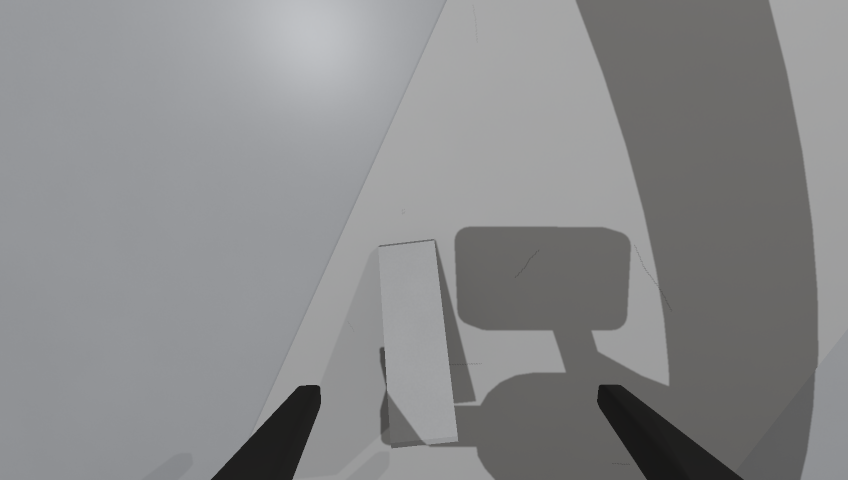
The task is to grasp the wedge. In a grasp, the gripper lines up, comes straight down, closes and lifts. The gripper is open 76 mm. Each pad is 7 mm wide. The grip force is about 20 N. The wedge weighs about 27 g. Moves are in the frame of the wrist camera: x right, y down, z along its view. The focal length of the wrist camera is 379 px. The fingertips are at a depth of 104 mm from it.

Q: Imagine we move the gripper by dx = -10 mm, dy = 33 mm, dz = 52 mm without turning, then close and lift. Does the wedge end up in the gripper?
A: No.
